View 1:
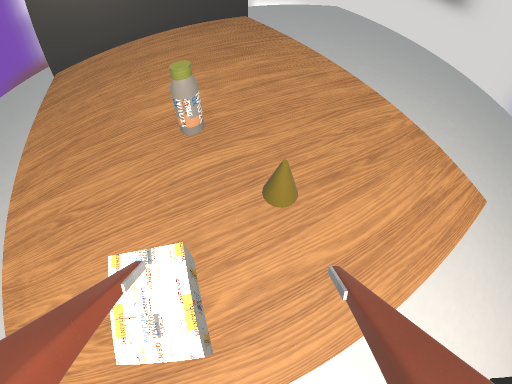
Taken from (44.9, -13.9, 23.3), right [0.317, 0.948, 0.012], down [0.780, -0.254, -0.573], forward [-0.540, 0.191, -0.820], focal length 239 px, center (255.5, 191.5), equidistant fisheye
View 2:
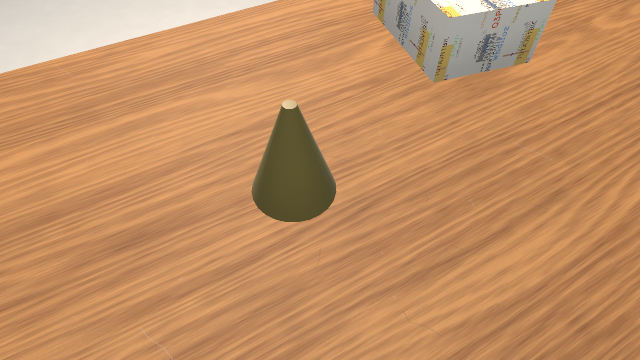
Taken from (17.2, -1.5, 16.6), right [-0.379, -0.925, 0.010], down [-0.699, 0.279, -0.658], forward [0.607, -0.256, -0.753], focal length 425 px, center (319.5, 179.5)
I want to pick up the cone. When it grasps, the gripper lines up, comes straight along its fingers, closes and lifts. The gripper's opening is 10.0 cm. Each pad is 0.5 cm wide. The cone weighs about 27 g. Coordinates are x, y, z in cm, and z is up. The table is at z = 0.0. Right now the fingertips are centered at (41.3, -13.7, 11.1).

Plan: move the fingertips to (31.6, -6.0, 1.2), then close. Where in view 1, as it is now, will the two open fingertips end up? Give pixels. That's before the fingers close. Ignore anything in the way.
(237, 193) and (325, 194)

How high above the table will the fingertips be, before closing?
1.2 cm

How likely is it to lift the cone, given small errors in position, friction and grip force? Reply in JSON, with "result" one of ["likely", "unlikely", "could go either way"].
{"result": "unlikely"}

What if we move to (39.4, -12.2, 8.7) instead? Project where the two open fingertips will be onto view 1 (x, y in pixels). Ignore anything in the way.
(176, 244) and (325, 246)

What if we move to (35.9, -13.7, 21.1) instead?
(71, 50) and (321, 25)

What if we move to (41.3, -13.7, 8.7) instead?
(160, 275) and (317, 279)
